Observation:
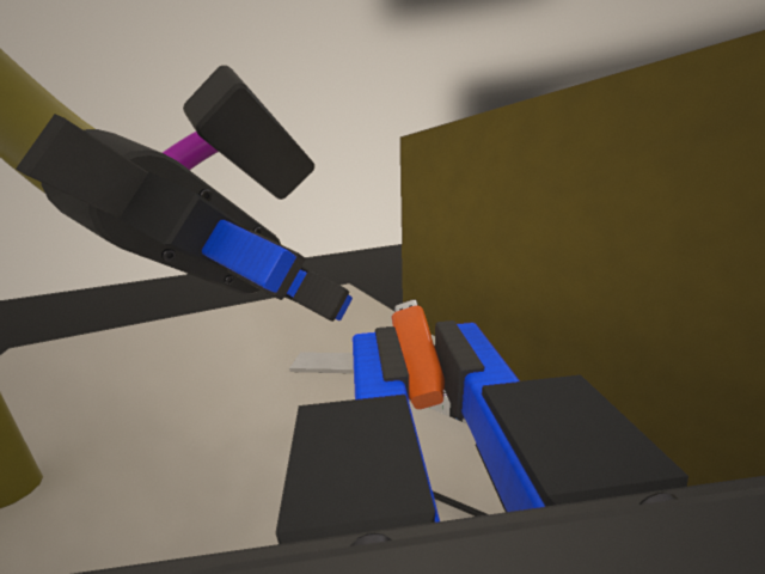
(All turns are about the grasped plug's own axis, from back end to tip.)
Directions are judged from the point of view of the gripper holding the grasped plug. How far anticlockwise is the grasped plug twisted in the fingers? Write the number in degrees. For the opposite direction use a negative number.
18
